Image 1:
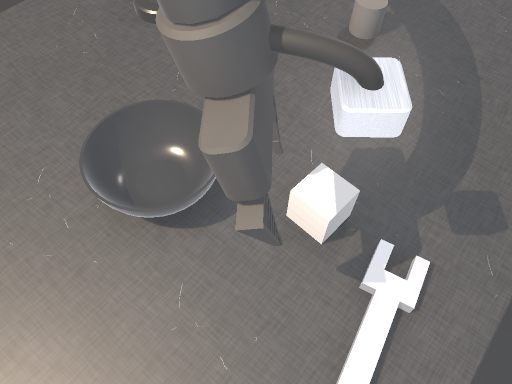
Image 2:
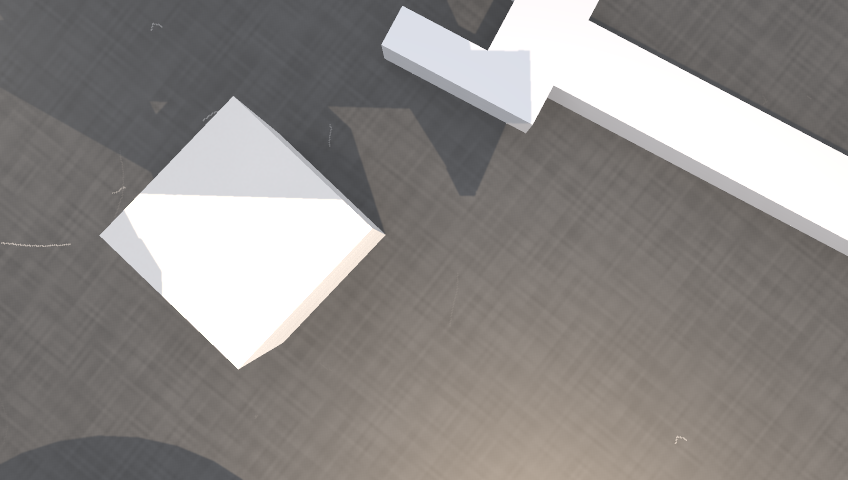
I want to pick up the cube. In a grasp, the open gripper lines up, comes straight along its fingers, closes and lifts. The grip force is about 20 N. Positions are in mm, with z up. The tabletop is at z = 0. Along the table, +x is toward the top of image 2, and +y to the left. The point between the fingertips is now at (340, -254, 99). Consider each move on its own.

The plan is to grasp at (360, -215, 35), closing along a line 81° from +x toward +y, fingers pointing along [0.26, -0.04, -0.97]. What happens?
It slips out as the fingers close.

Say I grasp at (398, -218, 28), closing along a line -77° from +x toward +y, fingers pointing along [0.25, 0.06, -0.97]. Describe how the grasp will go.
It's held firmly, and lifts cleanly.

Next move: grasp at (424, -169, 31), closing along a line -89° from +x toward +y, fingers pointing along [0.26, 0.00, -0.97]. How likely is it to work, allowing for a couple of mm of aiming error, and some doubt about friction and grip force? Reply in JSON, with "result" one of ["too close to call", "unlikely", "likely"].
{"result": "unlikely"}

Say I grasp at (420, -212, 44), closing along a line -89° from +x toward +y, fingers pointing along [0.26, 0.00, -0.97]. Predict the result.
It slips out as the fingers close.

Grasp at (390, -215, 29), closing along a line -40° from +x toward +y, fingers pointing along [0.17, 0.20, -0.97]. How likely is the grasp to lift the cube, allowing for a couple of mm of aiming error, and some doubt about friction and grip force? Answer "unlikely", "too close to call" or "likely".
likely

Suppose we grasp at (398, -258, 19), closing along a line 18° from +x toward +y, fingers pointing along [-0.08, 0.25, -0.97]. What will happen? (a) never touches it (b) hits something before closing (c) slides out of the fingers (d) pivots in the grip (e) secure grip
a

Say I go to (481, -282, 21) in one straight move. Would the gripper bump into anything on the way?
No.

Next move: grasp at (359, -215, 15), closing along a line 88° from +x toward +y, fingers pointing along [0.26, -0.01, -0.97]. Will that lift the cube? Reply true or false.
false

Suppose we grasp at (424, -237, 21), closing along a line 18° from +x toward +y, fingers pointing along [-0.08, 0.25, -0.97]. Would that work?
No.
